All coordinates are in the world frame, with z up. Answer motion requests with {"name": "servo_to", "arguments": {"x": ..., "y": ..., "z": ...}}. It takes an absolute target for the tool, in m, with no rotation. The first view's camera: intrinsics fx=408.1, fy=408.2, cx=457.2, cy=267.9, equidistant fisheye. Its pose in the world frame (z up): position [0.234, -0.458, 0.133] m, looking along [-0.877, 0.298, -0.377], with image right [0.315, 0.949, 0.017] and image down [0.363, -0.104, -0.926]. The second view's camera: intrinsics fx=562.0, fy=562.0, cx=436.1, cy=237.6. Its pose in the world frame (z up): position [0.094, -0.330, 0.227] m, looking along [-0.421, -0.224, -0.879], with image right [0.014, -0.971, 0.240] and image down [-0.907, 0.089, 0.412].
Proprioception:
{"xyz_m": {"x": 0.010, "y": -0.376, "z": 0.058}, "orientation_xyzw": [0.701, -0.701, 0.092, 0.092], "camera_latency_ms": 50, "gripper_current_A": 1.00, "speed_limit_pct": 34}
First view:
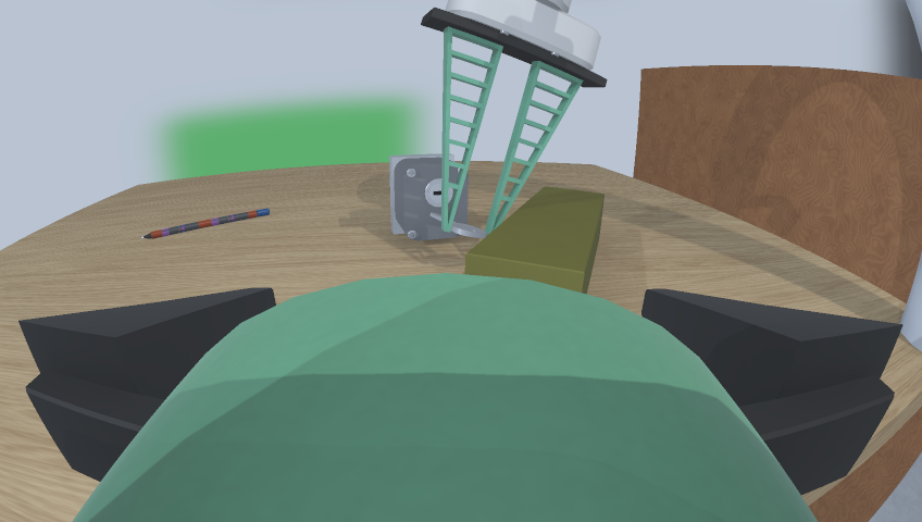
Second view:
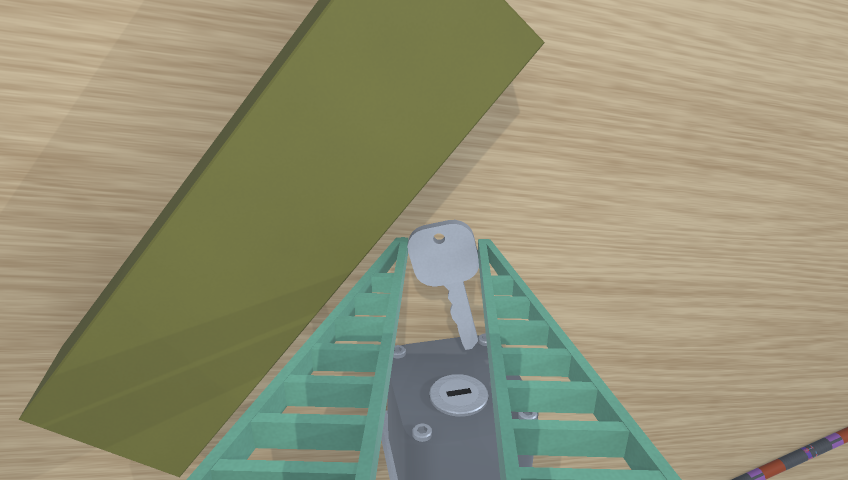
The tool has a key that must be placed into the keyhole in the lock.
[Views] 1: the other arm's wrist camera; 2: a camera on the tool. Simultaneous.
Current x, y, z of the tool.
{"x": 0.010, "y": -0.376, "z": 0.058}
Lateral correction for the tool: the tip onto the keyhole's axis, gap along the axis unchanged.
{"name": "servo_to", "arguments": {"x": 0.010, "y": -0.369, "z": 0.071}}
